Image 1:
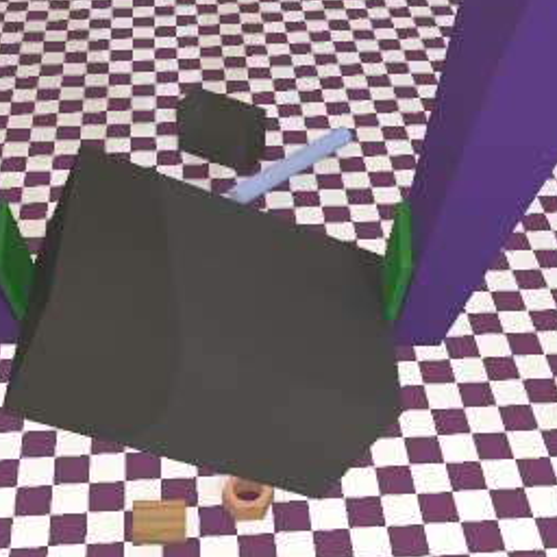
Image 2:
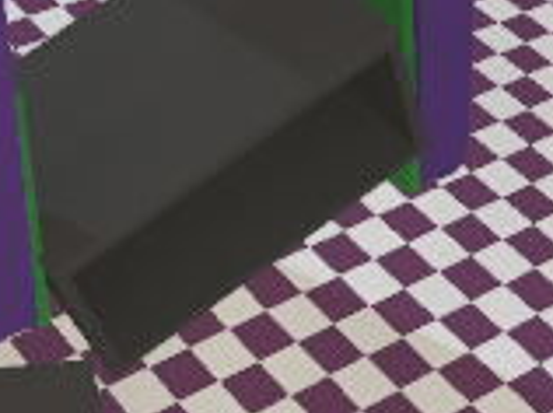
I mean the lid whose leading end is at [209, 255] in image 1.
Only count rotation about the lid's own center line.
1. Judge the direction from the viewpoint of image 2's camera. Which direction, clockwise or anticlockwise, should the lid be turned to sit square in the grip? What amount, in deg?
clockwise, 24.9°
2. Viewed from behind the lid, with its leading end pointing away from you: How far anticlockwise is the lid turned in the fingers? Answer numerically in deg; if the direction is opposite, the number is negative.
-24.9
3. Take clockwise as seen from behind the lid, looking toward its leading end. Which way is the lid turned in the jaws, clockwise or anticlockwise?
clockwise
